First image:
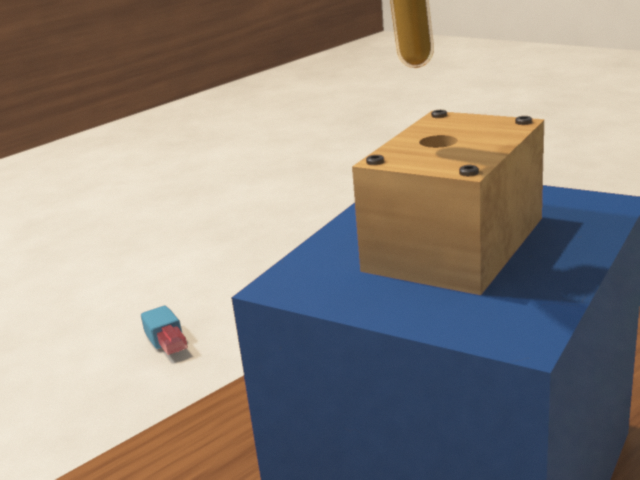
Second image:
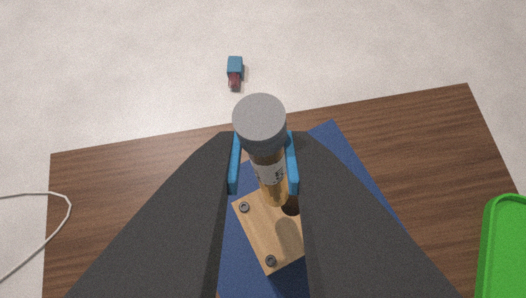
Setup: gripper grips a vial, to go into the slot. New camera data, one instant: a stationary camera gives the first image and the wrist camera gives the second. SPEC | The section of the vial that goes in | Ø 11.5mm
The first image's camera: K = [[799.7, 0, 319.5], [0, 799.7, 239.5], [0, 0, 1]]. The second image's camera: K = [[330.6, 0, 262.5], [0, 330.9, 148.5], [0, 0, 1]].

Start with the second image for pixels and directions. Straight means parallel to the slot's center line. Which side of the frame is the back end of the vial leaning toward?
Left
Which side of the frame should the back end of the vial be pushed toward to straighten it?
Right
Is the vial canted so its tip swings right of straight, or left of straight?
Right
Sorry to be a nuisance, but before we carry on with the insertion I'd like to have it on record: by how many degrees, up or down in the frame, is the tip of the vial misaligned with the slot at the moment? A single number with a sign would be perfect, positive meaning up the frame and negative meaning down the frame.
-2°
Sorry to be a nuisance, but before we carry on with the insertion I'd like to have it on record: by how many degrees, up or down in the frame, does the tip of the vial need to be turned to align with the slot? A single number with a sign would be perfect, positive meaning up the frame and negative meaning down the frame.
+2°
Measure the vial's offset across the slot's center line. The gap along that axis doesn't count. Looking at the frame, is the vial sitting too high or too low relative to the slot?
Too low
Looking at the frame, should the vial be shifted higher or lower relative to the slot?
Higher
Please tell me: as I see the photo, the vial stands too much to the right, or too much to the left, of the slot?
Too much to the left
